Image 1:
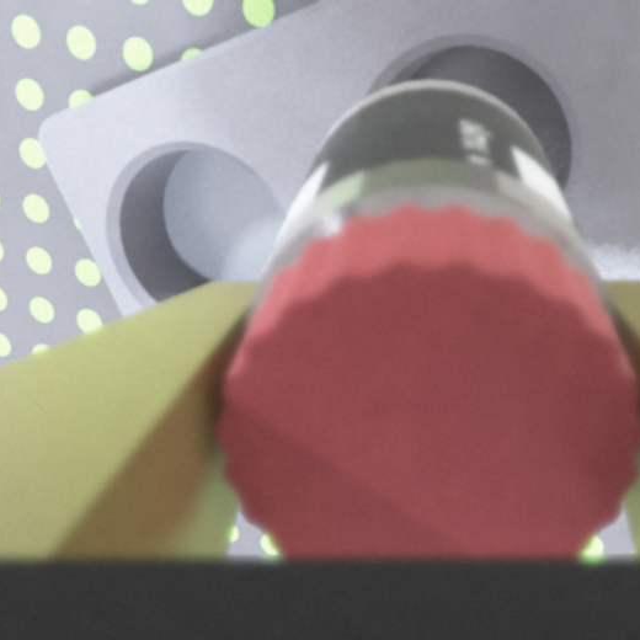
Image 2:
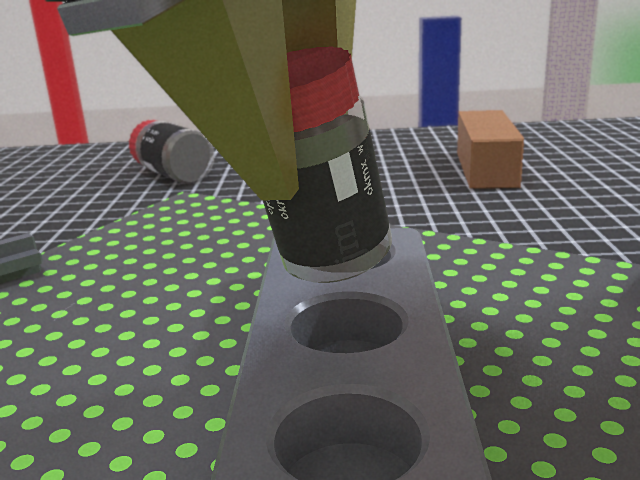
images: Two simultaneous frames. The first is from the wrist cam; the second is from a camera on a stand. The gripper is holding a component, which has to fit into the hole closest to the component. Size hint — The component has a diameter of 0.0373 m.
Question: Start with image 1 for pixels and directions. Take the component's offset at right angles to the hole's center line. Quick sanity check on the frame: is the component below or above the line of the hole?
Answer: Below

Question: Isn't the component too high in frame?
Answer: No

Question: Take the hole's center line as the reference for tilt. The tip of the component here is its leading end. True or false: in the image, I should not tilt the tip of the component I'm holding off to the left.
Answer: True

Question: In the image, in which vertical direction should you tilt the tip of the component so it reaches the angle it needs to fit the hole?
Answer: Down

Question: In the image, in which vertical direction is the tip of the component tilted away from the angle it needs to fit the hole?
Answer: Up

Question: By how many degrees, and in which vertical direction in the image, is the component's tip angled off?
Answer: 6.2° up

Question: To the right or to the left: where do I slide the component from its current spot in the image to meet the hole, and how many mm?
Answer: To the right, 0.9 mm

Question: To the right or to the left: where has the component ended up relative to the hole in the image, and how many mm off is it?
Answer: To the left, 0.9 mm
